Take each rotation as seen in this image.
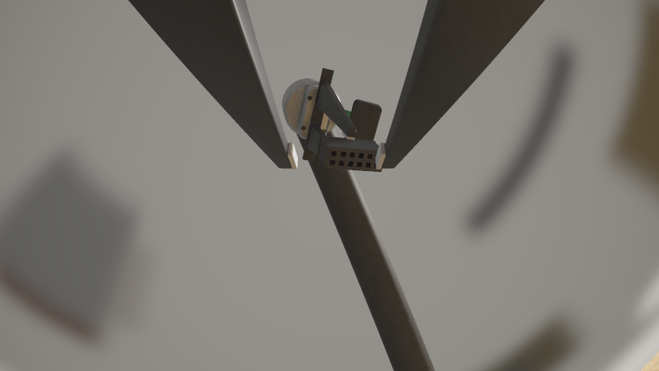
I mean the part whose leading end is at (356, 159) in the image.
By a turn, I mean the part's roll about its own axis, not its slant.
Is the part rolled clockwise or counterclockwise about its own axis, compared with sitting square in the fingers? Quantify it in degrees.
counterclockwise, 5 degrees
